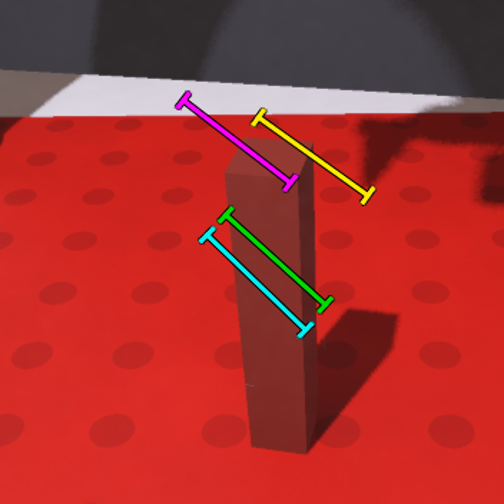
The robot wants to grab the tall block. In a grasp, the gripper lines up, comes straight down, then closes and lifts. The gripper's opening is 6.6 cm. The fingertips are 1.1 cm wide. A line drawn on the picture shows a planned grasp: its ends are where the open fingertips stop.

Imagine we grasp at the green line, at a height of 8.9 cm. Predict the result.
It's held firmly, and lifts cleanly.
